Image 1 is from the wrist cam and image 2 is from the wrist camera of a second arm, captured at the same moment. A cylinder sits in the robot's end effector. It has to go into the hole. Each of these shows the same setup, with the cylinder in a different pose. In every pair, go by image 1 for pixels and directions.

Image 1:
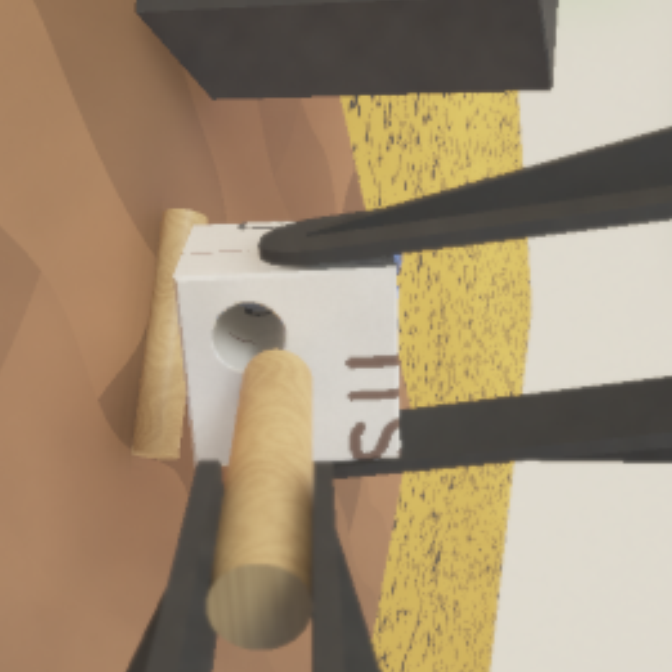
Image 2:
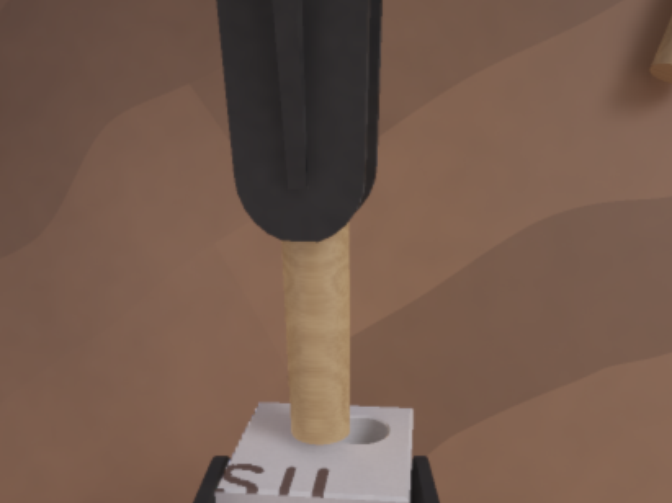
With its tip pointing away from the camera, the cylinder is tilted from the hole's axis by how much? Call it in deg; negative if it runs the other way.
0
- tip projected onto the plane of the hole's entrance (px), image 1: (277, 378)
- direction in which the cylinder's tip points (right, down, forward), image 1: [-0.03, -0.43, 0.90]
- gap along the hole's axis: 1.7 mm

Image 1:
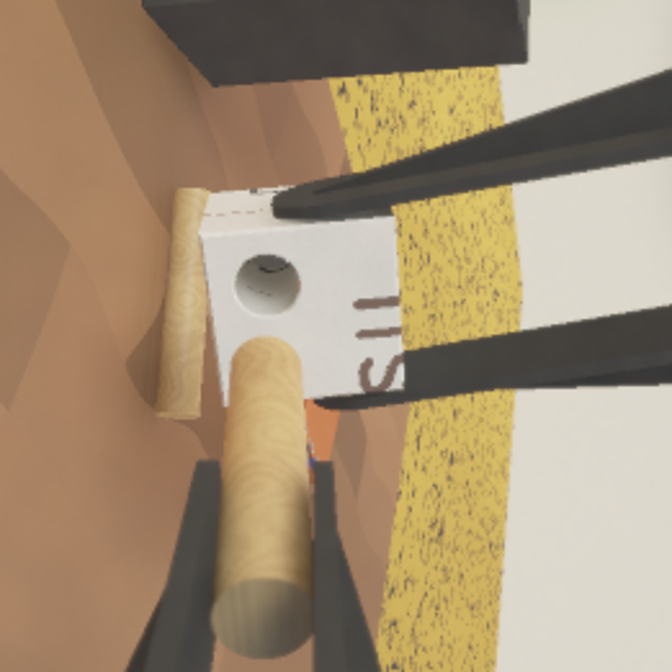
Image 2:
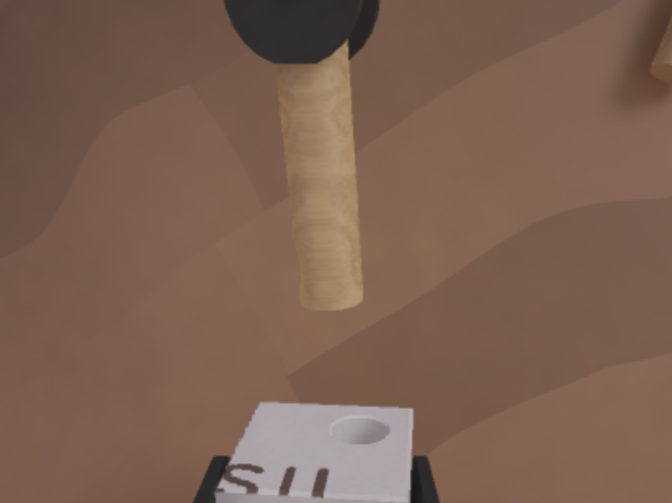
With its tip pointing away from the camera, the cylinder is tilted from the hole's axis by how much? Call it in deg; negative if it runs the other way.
-4
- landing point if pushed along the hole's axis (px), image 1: (268, 313)
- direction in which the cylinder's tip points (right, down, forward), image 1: [-0.06, -0.49, 0.87]
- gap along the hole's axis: 26.8 mm

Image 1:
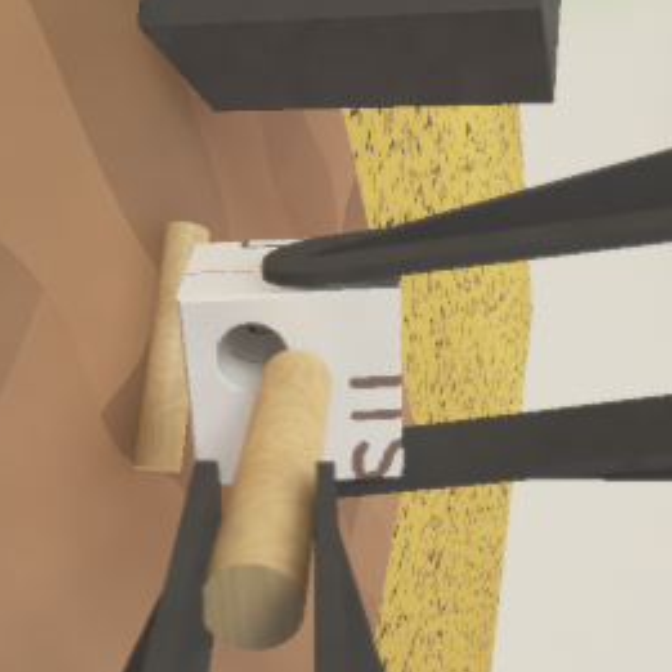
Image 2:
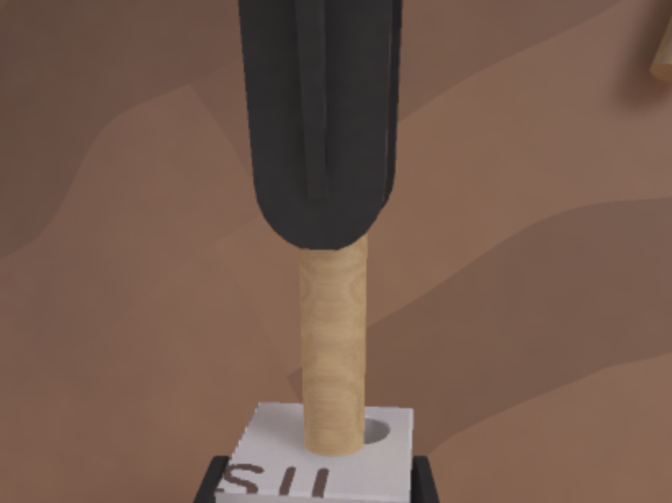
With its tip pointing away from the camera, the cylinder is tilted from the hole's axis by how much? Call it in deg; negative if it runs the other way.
0
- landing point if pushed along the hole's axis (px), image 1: (296, 381)
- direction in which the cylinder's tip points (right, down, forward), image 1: [0.04, -0.43, 0.90]
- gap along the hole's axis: 0.5 mm
